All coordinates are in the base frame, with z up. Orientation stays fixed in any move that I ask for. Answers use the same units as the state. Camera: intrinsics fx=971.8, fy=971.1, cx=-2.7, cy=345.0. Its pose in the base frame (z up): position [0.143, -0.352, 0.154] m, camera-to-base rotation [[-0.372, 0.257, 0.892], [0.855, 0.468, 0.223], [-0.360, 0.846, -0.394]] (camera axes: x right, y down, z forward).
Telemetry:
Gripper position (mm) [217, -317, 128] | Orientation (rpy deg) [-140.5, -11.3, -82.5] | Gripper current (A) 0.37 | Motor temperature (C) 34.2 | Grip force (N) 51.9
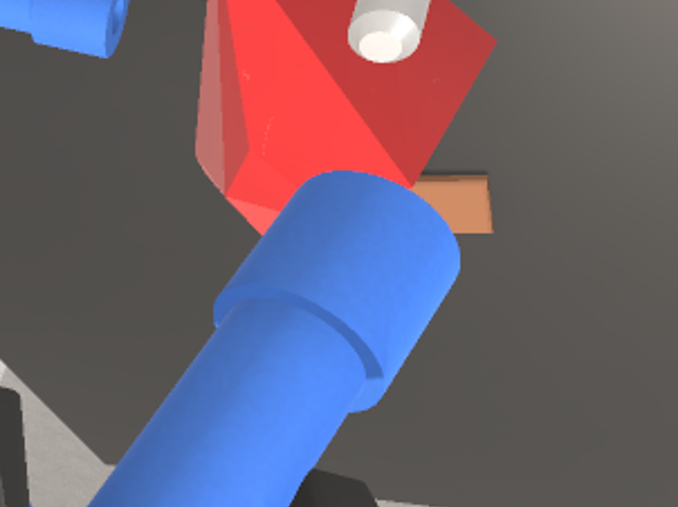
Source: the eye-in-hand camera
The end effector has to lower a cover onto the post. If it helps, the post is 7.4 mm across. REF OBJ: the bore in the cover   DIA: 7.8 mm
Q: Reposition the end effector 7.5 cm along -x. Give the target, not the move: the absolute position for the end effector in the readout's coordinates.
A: [142, -317, 128]
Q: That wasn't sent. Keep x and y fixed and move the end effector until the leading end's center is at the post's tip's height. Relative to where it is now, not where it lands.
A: [0, 0, -23]
